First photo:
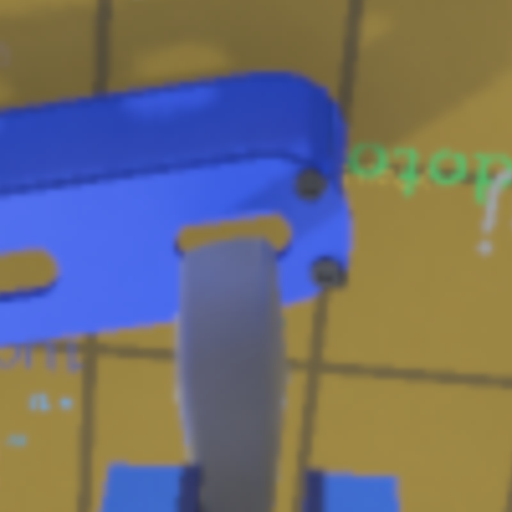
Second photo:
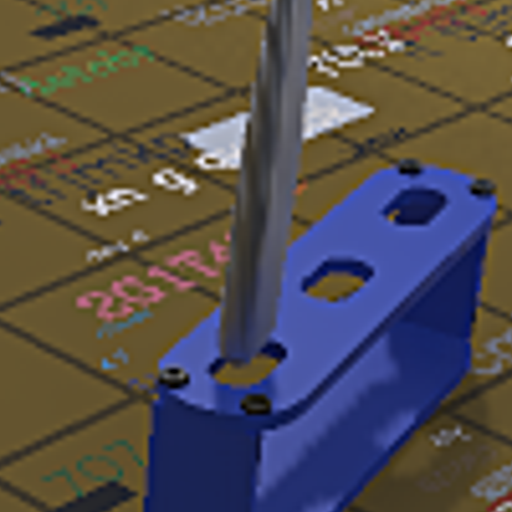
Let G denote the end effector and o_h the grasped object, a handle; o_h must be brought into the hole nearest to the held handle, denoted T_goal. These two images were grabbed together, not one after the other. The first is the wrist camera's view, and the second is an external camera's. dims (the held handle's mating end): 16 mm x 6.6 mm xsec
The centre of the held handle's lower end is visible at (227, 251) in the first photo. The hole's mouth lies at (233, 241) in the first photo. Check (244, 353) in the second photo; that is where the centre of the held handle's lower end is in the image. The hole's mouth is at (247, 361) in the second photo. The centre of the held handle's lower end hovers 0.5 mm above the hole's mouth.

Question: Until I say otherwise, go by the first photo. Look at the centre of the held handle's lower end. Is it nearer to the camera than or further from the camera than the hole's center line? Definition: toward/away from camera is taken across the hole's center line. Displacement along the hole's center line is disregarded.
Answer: further
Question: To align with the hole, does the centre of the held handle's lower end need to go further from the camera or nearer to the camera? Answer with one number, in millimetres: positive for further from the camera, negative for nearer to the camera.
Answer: -1.6
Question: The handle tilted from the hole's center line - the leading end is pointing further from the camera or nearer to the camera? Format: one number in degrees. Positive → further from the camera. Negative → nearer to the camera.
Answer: 4
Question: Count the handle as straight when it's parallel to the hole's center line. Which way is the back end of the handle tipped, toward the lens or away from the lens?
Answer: Toward the lens
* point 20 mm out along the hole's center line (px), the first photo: (228, 302)
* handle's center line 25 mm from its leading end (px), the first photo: (230, 319)
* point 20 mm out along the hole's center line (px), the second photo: (258, 261)
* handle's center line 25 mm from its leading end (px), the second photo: (260, 234)
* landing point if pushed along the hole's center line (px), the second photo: (243, 356)
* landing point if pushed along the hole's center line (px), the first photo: (228, 249)
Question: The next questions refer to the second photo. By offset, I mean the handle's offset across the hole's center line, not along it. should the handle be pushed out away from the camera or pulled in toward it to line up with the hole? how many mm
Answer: pulled in toward the camera, 1.7 mm
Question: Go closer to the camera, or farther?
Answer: Closer.
